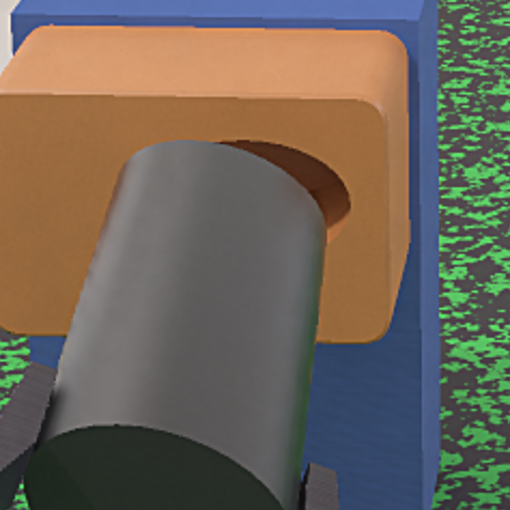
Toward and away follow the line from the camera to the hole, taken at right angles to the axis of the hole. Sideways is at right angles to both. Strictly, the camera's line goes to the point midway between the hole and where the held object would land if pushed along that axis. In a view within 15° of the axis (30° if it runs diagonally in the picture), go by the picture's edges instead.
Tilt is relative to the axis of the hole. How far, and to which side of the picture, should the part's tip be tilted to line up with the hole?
4° to the right
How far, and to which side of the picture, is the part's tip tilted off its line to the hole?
4° to the left
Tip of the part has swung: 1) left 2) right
1
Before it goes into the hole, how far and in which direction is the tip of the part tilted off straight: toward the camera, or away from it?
2° away from the camera
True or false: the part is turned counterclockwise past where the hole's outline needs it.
False
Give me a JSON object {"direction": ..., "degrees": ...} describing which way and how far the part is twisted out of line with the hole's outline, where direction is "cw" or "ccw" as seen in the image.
{"direction": "cw", "degrees": 22}
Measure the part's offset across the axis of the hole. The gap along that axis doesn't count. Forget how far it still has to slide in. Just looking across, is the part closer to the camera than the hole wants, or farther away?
closer
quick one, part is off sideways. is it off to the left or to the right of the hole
to the left
